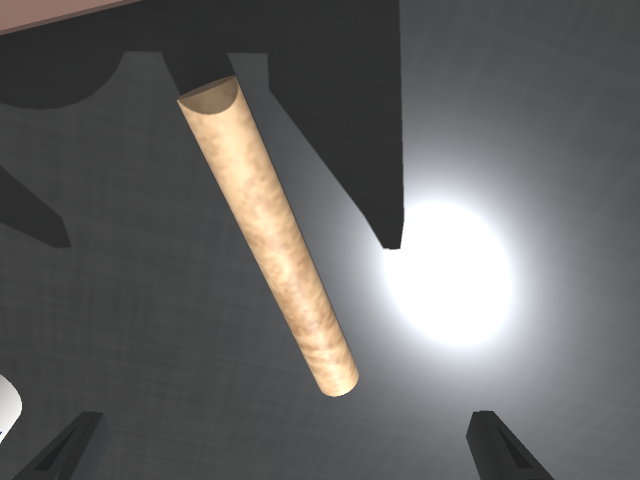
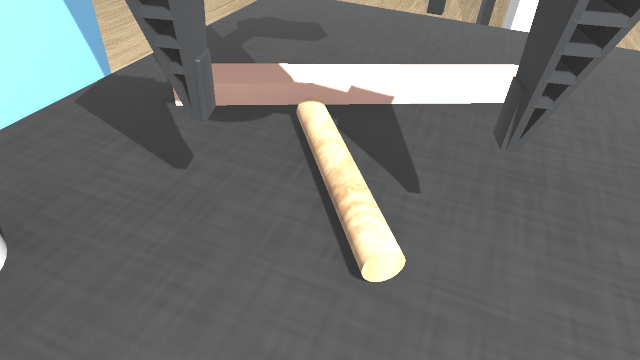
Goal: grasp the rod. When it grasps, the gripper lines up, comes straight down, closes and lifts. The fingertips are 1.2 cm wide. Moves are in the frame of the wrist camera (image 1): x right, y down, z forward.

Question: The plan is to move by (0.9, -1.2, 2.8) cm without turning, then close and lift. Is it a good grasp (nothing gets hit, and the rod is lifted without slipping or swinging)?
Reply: No

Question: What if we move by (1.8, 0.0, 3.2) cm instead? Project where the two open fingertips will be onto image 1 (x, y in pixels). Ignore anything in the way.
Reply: (198, 387) and (486, 387)

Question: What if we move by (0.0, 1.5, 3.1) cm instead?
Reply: (150, 427) and (439, 426)

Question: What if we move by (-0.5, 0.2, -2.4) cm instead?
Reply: (40, 476) and (484, 474)

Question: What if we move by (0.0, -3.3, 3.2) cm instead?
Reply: (151, 298) and (439, 299)
